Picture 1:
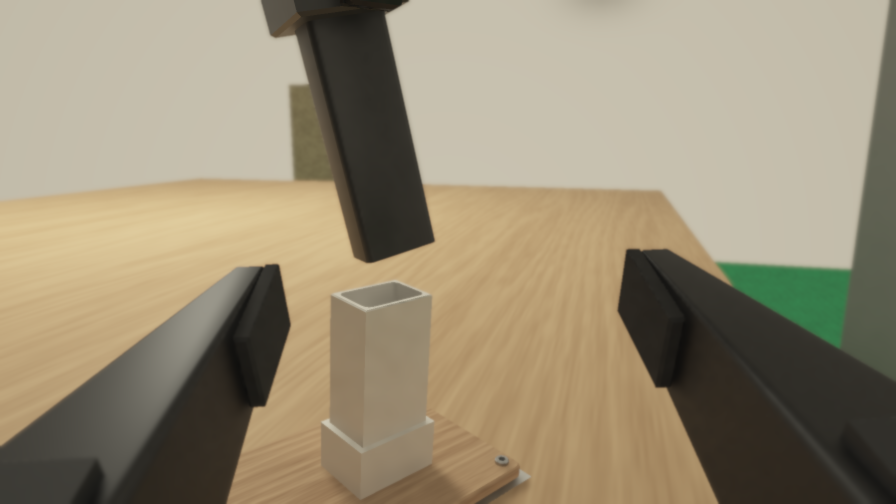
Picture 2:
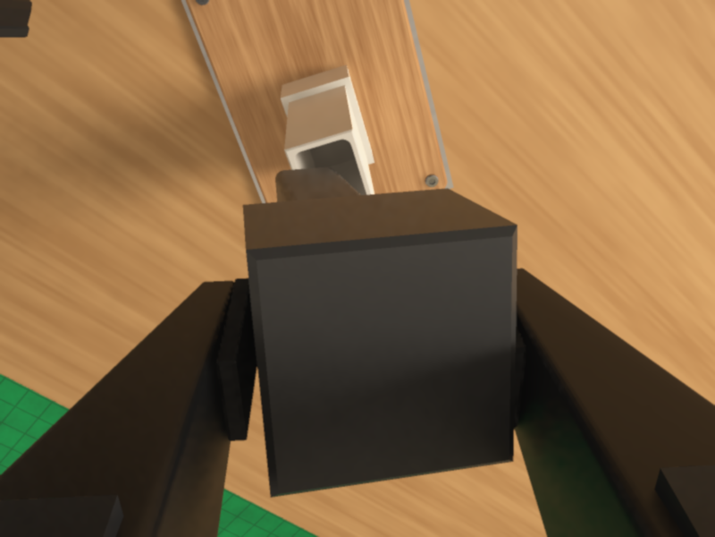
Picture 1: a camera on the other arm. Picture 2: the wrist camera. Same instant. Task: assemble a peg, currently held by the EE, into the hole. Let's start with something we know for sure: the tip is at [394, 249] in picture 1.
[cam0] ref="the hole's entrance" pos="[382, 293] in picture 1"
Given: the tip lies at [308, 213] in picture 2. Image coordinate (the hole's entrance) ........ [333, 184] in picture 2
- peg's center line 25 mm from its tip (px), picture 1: [373, 164]
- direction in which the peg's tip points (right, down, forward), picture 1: [0.20, 0.94, 0.26]
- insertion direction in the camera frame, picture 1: [-0.06, 0.96, 0.26]
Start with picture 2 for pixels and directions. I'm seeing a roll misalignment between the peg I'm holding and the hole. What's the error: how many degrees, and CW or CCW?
15° CW
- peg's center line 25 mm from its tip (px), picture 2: [321, 236]
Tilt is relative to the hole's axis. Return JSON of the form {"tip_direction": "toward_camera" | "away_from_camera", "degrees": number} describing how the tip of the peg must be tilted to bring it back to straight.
{"tip_direction": "toward_camera", "degrees": 14}
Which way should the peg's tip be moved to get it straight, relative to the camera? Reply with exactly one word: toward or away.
toward
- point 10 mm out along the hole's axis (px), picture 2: [334, 199]
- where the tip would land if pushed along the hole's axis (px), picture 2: [308, 187]
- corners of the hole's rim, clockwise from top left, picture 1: [337, 293], [394, 281], [425, 294], [367, 308]
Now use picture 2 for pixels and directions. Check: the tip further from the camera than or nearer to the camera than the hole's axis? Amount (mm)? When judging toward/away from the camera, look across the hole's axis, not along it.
further, 0.8 mm
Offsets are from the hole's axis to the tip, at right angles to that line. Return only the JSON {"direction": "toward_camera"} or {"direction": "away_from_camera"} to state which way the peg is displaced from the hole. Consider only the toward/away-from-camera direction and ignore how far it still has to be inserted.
{"direction": "away_from_camera"}
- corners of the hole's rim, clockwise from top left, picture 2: [291, 154], [348, 136], [372, 212], [318, 228]
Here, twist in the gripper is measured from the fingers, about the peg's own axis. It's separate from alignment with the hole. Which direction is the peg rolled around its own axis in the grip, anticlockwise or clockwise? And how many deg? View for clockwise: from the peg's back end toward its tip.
anticlockwise, 1°
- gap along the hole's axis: 15.8 mm
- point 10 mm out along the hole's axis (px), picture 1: [382, 262]
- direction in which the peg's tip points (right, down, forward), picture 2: [-0.17, -0.27, 0.95]
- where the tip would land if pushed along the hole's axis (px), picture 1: [392, 300]
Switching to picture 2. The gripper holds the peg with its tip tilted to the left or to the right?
The tip is tilted to the left.
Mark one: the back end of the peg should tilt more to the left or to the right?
left
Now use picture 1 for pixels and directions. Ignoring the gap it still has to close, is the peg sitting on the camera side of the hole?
Yes
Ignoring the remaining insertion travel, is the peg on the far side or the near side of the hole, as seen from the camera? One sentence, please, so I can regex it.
It is on the near side.
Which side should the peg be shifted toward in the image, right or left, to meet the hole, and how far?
Left, 3.2 mm
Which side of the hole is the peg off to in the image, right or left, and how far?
Right, 3.2 mm
